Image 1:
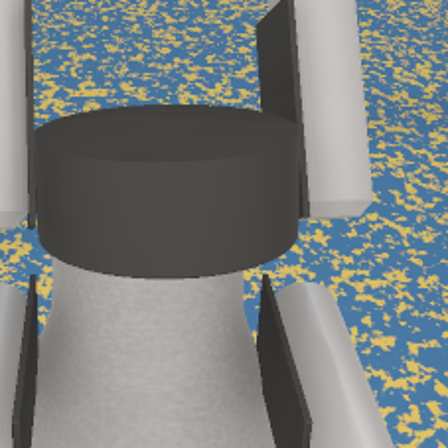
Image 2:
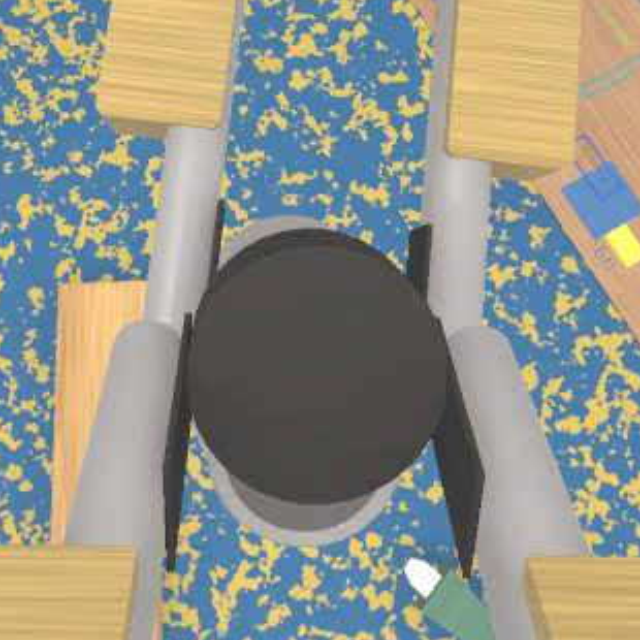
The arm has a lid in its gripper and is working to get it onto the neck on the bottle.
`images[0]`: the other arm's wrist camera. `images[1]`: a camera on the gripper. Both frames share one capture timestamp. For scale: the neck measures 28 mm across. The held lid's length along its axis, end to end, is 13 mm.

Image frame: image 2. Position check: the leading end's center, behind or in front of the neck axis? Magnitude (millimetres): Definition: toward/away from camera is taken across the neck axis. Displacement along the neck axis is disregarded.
In front, 16.1 mm

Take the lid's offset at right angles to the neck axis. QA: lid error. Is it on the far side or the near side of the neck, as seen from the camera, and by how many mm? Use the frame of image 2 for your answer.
Near side, 16.1 mm

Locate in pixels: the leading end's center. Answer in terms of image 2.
[309, 344]

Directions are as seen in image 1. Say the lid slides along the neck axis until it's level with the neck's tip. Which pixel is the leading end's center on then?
[166, 250]

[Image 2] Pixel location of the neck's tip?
[305, 452]

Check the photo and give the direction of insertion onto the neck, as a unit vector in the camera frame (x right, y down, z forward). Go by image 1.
[0.00, 0.98, 0.18]

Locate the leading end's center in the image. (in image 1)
[166, 230]

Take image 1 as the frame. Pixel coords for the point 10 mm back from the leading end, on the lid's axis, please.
[164, 153]

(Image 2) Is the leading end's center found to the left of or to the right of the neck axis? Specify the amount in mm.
Right, 2.5 mm

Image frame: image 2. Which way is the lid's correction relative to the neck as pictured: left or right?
Left

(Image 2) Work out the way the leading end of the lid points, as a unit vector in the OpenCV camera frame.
[-0.02, -0.05, 1.00]

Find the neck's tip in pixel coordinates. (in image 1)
[148, 211]

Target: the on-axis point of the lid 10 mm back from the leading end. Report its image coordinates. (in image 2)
[315, 367]

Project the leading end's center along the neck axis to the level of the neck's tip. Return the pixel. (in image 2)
[308, 339]

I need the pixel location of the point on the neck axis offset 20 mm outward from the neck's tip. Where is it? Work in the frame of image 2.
[312, 521]

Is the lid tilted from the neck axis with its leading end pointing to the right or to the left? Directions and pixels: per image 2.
Left

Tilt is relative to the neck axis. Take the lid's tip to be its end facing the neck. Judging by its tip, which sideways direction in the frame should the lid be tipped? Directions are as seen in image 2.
Right

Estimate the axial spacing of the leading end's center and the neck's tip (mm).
2.6 mm

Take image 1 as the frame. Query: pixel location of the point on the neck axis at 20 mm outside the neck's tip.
[149, 75]

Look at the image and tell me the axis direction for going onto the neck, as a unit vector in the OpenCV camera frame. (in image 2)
[0.01, -0.04, 1.00]

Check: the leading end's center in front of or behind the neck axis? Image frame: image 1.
In front

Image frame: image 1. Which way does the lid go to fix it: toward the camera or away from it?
Away from the camera, 16.1 mm.

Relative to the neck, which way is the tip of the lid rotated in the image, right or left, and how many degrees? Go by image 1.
Right, 2 degrees

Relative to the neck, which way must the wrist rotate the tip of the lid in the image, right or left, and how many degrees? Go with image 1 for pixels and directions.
Left, 2 degrees
